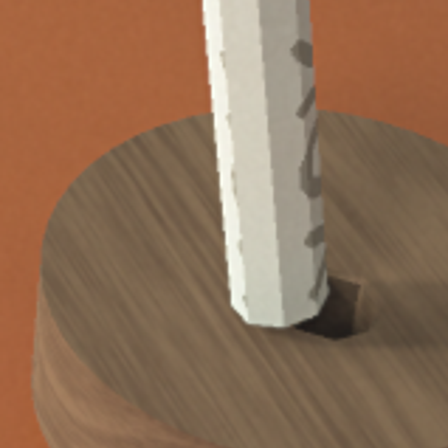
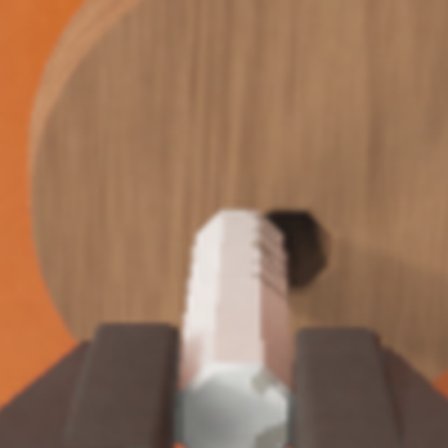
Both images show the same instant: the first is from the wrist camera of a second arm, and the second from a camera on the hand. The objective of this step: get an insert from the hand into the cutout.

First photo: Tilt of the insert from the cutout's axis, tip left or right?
right
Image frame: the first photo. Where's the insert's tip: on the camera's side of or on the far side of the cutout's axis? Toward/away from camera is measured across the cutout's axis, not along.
camera's side
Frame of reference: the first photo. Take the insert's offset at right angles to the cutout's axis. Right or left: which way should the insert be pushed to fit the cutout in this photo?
It should be pushed to the right.
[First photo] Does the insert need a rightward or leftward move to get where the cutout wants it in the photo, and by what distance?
Rightward, 6 mm
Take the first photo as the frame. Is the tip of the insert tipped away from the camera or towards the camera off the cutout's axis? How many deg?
towards, 5 deg
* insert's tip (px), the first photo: (280, 304)
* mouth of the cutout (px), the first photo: (330, 303)
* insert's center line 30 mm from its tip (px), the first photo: (262, 84)
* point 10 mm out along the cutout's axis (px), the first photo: (342, 239)
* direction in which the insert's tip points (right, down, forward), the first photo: [0.16, 0.70, 0.70]
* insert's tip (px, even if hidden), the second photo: (239, 251)
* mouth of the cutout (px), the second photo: (289, 252)
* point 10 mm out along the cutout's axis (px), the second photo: (300, 284)
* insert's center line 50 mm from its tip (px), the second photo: (236, 360)
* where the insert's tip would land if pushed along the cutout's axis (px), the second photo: (238, 247)
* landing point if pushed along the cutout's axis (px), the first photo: (278, 312)
